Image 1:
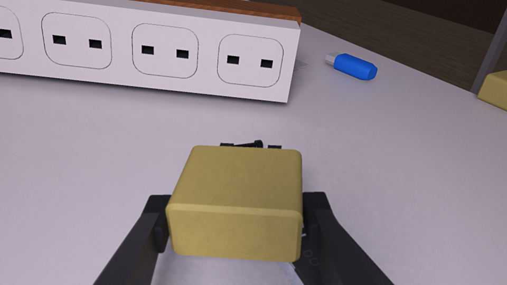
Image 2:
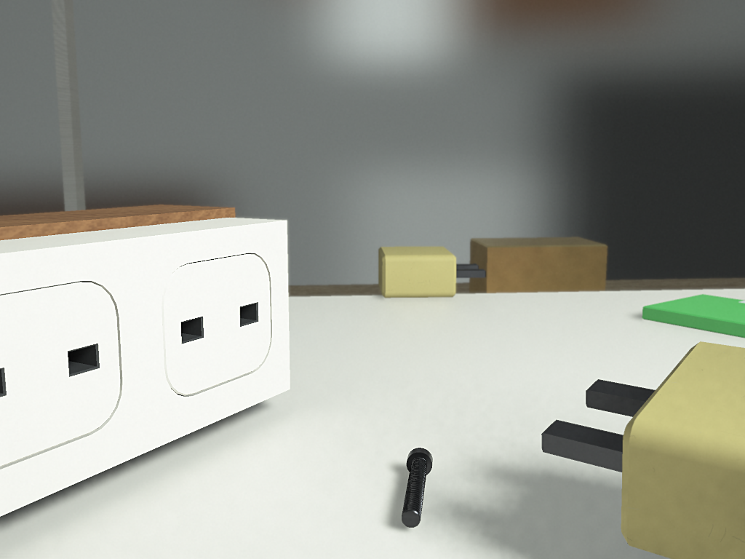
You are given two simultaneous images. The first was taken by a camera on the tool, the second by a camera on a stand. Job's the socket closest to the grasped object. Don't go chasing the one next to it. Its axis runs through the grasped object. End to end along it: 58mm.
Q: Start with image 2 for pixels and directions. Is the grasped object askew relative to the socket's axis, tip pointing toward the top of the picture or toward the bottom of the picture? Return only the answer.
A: up
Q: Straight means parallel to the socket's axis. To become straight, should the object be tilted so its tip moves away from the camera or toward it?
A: It should be tilted so its tip moves toward the camera.
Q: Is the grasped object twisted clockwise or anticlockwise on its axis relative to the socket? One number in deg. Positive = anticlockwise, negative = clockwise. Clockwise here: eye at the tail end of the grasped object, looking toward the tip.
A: 8
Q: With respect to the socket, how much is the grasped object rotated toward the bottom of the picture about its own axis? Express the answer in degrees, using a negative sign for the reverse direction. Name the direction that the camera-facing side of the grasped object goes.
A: 8
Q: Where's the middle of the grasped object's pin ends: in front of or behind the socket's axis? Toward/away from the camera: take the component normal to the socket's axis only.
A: behind
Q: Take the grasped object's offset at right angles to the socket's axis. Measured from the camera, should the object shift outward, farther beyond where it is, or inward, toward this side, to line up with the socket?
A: Inward
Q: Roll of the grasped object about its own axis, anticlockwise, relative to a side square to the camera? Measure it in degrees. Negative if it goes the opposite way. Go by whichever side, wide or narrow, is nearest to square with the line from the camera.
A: 28
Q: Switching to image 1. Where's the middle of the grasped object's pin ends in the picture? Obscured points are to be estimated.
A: [251, 147]
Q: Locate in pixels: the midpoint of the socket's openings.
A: [249, 61]
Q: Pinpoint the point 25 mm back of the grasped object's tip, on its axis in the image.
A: [244, 179]
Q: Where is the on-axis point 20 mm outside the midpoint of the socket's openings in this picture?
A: [250, 72]
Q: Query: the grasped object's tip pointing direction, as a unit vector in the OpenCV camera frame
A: [0.10, -0.51, 0.85]
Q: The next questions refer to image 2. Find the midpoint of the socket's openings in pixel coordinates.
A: [222, 321]
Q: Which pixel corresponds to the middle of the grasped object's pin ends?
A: [570, 412]
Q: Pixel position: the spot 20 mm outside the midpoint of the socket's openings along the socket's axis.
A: [284, 330]
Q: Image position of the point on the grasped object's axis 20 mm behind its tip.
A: [672, 435]
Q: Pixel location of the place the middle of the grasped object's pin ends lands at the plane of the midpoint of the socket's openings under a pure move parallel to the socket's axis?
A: [224, 355]
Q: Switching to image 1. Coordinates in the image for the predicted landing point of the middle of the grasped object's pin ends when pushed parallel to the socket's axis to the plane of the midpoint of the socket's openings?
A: [248, 74]
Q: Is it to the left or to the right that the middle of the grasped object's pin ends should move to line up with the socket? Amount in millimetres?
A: 1.0 mm right
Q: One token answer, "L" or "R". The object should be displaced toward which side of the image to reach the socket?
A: R
